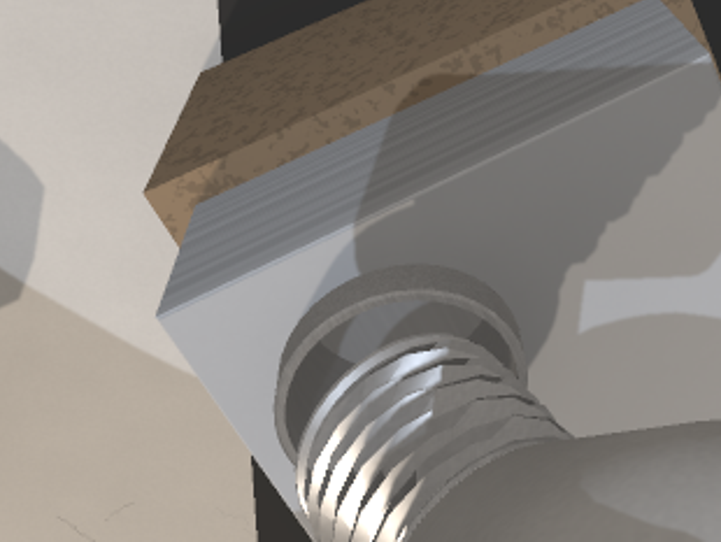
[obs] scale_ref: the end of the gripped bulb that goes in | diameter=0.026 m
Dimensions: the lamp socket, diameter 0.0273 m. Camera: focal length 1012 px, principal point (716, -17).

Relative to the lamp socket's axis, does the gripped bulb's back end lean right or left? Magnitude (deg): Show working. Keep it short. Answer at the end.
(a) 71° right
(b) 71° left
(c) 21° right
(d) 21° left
Leading end at (403, 432)
10 mm back along its center line: (438, 479)
If it were straight, that would be at (405, 494)
The difference has a component of 34.7 px right
At about 9.71 px/mm, that's 34.7 / 9.71 = 3.6 mm
Its back end leans asin(3.6 / 10) = 21° that way, so its leading end points left
=> c
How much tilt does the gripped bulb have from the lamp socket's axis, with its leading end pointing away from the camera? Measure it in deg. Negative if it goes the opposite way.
3
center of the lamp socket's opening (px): (405, 400)
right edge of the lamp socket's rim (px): (518, 383)
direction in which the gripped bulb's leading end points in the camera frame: [-0.63, -0.18, 0.76]
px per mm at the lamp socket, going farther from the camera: 7.0
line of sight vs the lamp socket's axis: 37°
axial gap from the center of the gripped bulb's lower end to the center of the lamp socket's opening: 5.8 mm
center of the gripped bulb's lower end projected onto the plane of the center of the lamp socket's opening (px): (402, 400)
